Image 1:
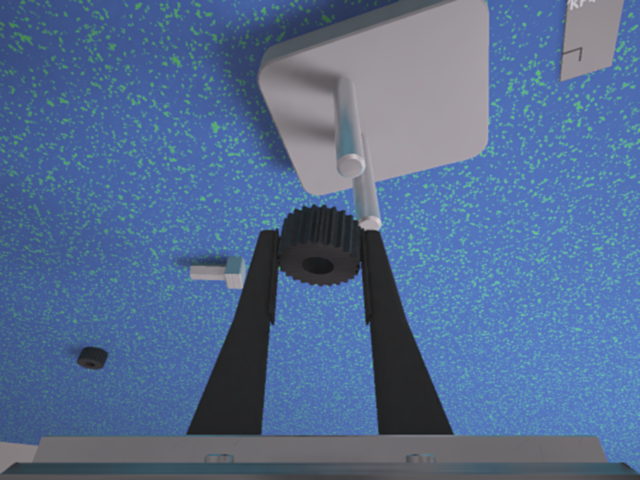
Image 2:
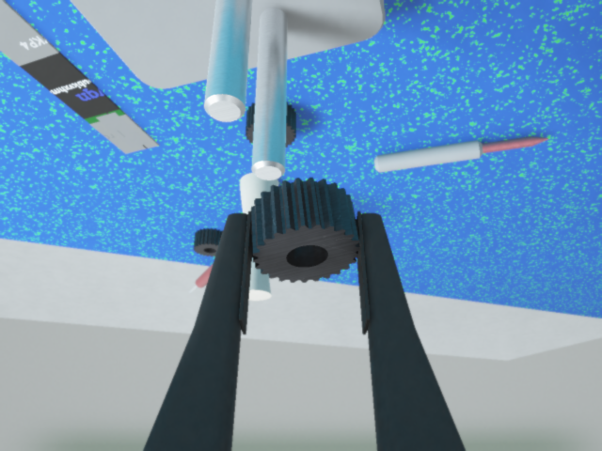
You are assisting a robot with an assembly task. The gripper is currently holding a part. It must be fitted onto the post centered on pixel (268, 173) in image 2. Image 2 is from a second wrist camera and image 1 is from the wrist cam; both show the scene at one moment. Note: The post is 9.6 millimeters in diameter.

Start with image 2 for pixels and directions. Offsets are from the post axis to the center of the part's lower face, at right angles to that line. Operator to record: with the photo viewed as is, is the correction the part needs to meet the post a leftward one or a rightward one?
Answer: Leftward

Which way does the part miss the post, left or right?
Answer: right

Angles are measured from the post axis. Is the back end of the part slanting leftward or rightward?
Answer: It slants rightward.

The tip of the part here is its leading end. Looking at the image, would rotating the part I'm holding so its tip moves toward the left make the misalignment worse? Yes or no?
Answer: Yes

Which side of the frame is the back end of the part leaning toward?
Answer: Right

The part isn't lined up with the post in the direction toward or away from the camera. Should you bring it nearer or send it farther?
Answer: Farther

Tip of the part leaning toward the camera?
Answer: No
